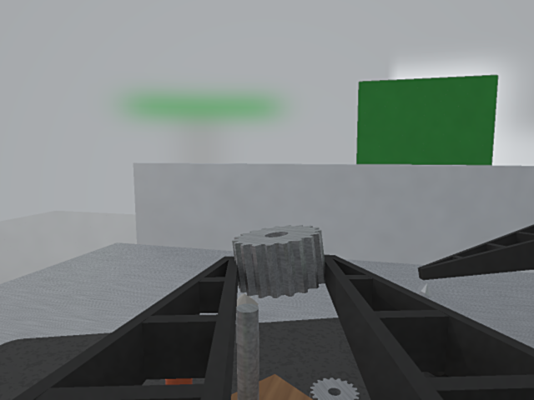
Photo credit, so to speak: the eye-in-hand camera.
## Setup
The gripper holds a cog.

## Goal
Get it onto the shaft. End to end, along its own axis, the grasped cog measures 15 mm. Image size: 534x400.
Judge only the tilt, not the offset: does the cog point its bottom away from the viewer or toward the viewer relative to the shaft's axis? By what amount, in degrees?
Toward, 1 degree
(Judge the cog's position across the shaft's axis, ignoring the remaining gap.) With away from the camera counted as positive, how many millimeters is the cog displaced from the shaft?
-1.3 mm
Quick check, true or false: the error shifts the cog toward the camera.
True
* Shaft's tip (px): [247, 307]
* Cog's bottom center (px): [282, 281]
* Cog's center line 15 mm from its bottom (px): [276, 235]
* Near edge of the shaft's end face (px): [247, 312]
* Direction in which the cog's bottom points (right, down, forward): [0.12, 0.99, 0.11]
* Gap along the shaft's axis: 9.1 mm
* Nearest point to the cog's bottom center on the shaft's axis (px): [247, 280]
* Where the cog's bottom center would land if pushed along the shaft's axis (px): [282, 309]
